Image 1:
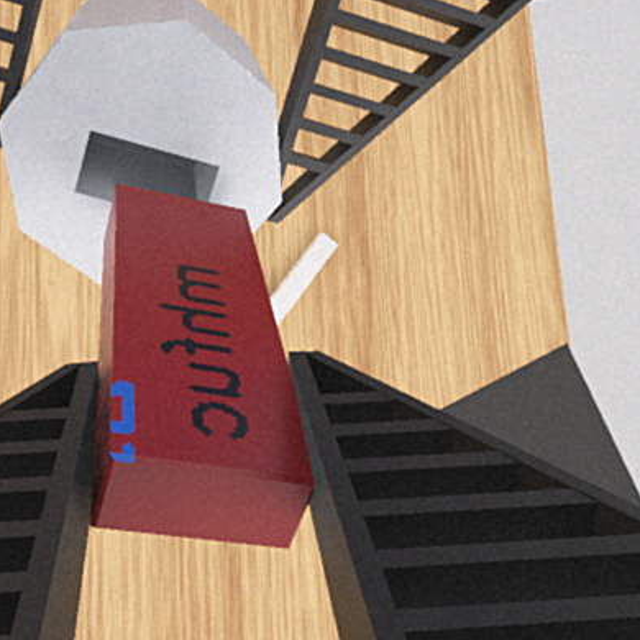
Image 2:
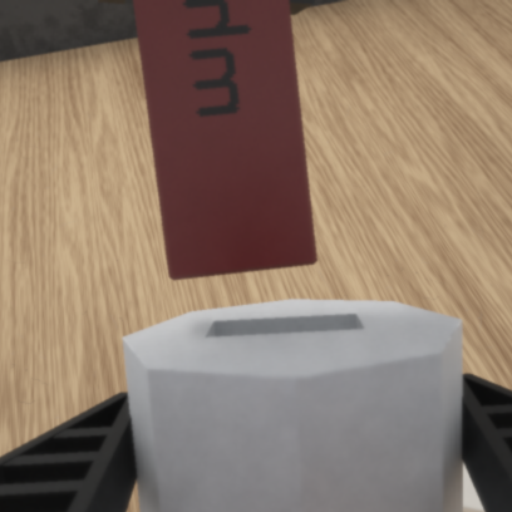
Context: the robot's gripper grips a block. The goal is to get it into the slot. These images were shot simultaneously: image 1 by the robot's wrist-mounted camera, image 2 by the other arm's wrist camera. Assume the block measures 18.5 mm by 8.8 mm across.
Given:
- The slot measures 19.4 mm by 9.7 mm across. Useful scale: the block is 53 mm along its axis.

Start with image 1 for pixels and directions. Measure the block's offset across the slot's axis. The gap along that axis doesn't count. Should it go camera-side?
Yes.

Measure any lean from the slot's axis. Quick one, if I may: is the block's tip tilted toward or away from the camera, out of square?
Toward

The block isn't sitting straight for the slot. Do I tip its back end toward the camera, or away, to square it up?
Toward

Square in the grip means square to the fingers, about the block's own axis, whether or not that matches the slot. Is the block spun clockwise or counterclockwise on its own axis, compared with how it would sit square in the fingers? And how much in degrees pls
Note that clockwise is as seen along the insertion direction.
16 deg clockwise

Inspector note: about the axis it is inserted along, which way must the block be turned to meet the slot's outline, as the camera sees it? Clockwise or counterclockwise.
clockwise

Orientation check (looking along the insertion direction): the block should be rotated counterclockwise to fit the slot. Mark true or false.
False

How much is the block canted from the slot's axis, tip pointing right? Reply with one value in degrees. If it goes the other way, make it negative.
-2

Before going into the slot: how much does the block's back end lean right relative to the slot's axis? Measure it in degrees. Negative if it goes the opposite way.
2
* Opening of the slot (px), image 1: (146, 179)
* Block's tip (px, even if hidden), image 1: (174, 222)
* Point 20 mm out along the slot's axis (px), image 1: (145, 230)
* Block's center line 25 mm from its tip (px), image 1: (185, 323)
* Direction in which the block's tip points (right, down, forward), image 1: [-0.10, -0.49, 0.86]
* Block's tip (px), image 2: (244, 271)
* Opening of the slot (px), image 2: (285, 324)
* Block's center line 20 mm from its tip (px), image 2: (226, 116)
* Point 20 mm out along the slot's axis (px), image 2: (276, 165)
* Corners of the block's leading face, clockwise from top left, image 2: (173, 280), (181, 277), (309, 263), (313, 264)
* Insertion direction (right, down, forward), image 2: [0.05, 0.98, 0.18]
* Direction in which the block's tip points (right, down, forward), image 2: [0.11, 0.99, 0.08]
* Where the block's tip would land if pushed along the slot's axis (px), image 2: (248, 322)
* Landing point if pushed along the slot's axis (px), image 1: (173, 206)
